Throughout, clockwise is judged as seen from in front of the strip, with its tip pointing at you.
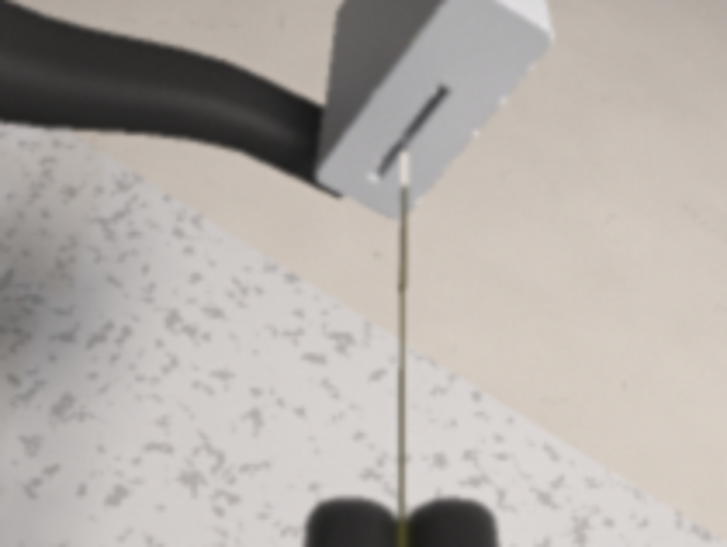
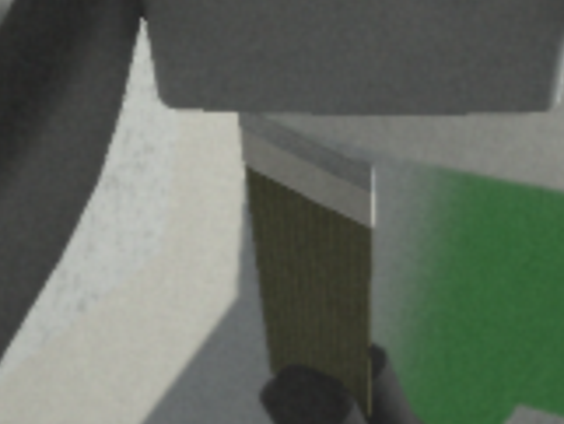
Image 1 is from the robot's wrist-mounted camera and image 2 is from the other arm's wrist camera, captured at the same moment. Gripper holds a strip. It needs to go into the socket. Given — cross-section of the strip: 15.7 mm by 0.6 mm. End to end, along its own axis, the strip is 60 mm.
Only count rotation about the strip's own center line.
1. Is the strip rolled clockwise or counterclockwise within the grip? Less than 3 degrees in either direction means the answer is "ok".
ok
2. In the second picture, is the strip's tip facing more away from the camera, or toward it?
toward
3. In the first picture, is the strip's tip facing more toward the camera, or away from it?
away
